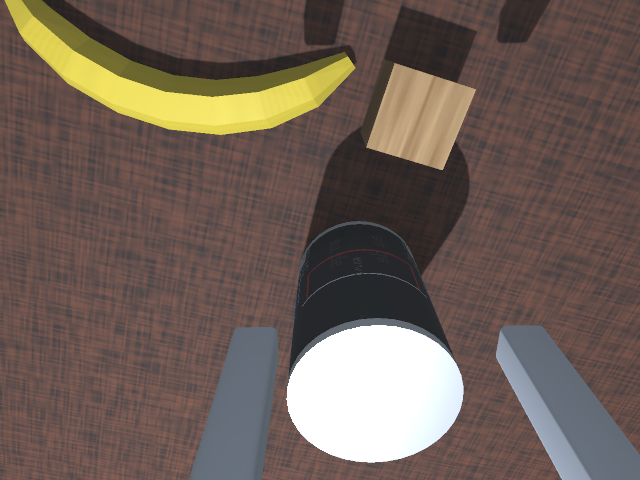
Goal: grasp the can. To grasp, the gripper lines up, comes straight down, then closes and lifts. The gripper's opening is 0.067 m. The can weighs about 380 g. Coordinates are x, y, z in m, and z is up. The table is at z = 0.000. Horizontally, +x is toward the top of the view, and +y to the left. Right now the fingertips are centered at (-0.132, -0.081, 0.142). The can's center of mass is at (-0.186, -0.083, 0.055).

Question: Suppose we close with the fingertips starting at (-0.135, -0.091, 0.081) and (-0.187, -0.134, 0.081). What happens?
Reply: It slips out as the fingers close.
